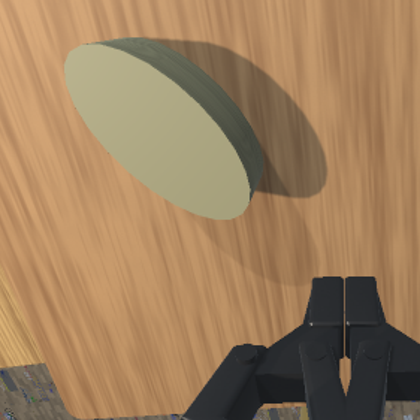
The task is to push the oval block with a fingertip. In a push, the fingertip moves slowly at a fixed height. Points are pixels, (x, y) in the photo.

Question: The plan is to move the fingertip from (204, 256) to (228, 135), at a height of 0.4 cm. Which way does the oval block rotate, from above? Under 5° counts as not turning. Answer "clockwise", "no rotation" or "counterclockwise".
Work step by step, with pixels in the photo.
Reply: In the photo, it goes mostly up.
The center of mass is at (177, 127). Projected to the push's height, it's at (187, 119).
The push's line passes right of the center of mass.
Pushing up, right of the center of mass, turns it counterclockwise.
Answer: counterclockwise
